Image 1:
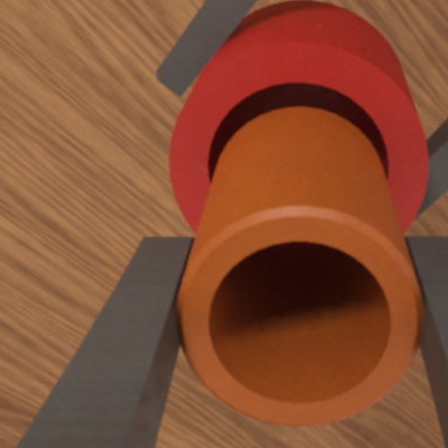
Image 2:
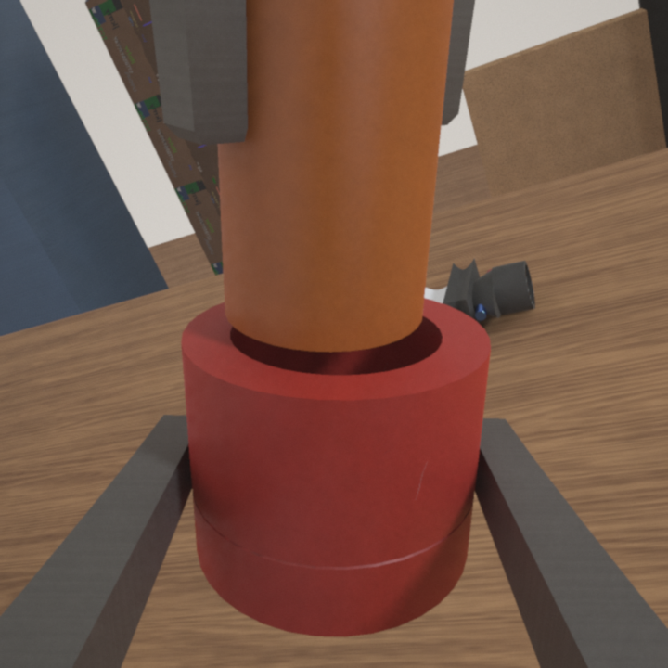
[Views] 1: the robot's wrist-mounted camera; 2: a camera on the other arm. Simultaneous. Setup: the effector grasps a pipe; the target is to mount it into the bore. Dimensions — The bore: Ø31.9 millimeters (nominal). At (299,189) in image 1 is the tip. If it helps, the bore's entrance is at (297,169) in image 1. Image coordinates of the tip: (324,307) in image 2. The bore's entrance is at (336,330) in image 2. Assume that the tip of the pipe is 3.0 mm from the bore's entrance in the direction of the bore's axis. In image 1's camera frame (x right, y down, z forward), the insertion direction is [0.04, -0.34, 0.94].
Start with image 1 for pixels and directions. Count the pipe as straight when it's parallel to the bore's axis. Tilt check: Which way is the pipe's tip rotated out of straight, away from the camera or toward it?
The tip is rotated 3.7° away from the camera.
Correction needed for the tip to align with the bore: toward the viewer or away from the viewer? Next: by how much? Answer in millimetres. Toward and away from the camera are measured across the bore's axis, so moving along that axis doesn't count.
toward, 2.6 mm
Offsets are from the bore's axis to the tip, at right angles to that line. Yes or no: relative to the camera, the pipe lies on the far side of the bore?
Yes
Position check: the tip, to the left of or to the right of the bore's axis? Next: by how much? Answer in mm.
right, 0.5 mm
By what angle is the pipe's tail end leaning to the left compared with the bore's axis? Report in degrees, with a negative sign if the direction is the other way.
-1.4
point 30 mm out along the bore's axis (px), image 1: (291,251)
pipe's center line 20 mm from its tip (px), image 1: (299,237)
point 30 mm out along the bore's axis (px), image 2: (340,122)
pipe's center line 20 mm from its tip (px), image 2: (327,175)
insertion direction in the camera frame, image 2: [-0.02, 0.93, 0.36]
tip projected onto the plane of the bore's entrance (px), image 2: (323,326)
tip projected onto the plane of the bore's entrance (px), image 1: (299,182)
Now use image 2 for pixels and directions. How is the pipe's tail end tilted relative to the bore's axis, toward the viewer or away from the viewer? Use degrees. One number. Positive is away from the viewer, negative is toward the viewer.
-3.8
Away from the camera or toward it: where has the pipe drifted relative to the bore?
Away from it
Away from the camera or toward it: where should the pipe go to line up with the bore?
Toward it
